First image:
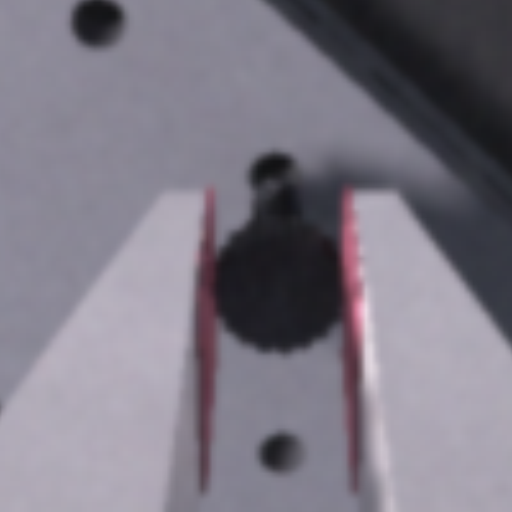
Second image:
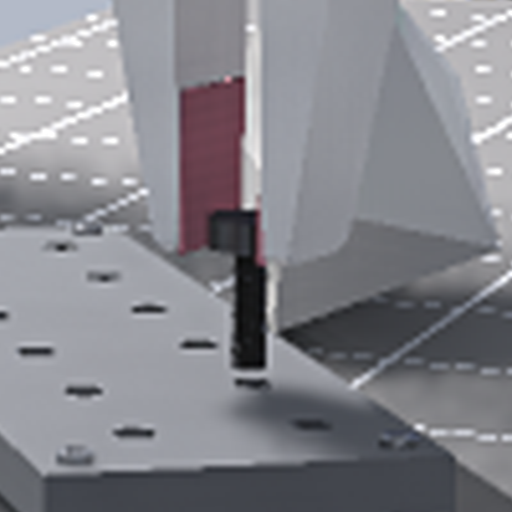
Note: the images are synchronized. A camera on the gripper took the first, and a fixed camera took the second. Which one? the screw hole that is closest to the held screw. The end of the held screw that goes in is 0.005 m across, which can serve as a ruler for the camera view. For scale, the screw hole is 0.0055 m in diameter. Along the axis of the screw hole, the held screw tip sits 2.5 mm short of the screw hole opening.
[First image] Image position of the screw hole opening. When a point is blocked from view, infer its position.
(275, 177)
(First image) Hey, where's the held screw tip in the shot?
(276, 200)
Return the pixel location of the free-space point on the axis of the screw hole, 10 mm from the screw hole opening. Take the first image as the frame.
(275, 219)
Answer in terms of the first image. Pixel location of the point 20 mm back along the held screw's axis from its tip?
(279, 293)
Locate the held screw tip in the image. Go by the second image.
(248, 367)
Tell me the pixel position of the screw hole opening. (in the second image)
(252, 383)
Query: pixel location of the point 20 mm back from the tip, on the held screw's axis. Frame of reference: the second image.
(251, 220)
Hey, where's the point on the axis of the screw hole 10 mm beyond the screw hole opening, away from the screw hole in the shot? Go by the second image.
(253, 310)
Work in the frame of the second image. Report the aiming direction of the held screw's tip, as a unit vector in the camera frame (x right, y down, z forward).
[-0.02, 1.00, 0.04]
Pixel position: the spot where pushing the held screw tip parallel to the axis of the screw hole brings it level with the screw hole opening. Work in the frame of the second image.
(248, 385)
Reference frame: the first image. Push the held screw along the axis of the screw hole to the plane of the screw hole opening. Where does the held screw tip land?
(276, 189)
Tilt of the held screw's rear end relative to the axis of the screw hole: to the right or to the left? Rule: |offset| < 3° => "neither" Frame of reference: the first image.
neither
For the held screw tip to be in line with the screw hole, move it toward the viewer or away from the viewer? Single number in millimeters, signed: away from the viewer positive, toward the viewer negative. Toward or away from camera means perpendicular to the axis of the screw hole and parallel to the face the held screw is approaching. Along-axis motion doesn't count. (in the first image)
-1.4
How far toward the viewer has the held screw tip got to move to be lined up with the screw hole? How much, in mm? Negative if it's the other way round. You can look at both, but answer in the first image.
1.4
